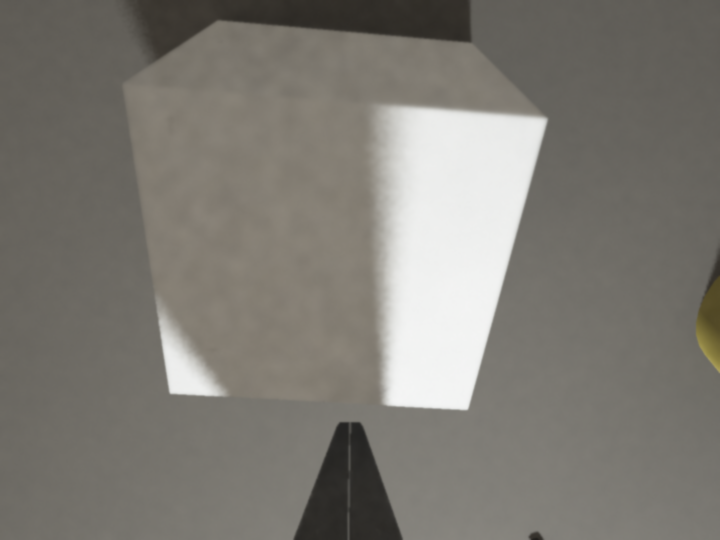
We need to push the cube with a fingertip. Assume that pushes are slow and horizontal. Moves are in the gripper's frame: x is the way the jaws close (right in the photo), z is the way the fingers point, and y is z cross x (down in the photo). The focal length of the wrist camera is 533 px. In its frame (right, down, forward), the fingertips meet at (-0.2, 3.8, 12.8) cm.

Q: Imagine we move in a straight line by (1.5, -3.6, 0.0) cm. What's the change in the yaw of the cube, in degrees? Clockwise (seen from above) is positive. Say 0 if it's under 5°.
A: -15

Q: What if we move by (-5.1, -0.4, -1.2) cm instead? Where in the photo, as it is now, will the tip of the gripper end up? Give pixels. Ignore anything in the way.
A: (111, 455)

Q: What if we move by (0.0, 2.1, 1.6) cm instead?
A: (349, 433)
